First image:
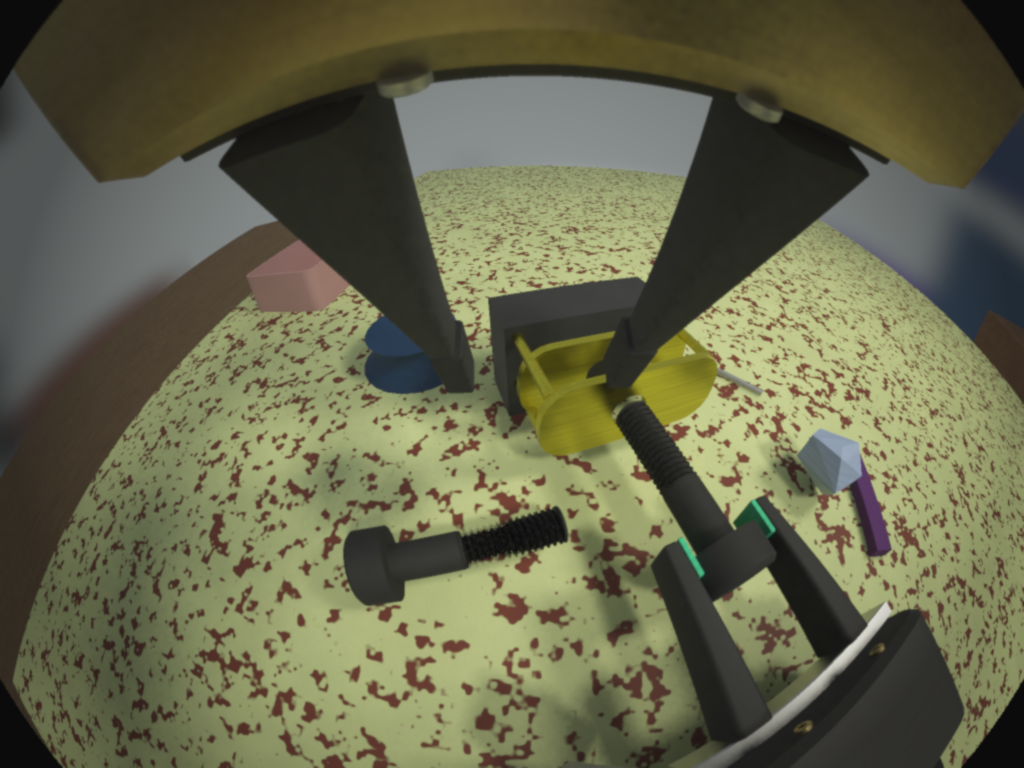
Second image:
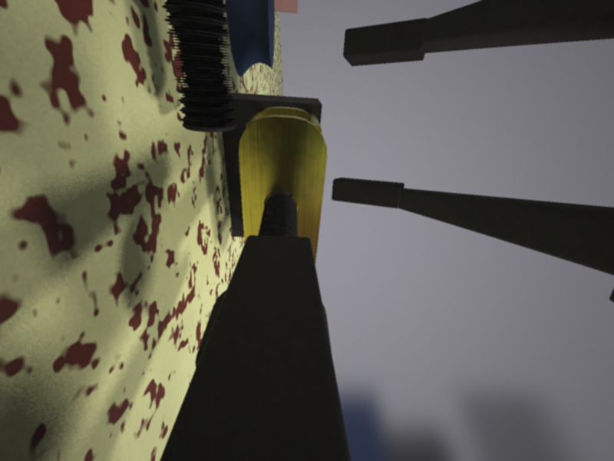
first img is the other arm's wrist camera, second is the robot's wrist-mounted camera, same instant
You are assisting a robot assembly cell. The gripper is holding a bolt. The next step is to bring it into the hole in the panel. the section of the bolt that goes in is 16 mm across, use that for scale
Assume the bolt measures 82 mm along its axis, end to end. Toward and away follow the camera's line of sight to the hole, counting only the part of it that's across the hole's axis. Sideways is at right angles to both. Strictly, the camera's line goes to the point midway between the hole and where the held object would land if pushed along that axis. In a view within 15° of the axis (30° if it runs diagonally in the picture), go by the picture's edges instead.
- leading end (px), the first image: [631, 413]
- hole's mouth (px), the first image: [629, 410]
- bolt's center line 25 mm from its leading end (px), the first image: [661, 457]
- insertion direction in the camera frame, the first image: [-0.28, -0.63, 0.73]
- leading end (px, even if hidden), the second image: [280, 208]
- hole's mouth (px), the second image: [280, 206]
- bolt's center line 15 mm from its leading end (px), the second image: [279, 223]
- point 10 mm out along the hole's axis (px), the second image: [279, 216]
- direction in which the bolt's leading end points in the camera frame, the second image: [-0.04, -0.52, 0.85]
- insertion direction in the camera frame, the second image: [-0.04, -0.53, 0.85]
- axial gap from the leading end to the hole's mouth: 2 mm
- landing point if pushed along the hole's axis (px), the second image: [280, 206]
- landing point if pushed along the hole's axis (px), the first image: [629, 410]
